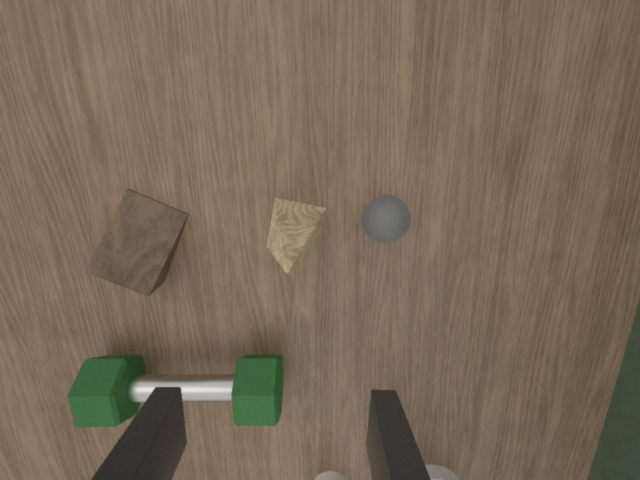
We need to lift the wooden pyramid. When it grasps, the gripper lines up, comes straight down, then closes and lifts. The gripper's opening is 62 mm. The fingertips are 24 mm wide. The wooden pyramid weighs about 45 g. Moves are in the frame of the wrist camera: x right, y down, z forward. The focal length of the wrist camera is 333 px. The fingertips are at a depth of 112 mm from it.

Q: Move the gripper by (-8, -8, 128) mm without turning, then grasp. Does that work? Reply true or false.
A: false
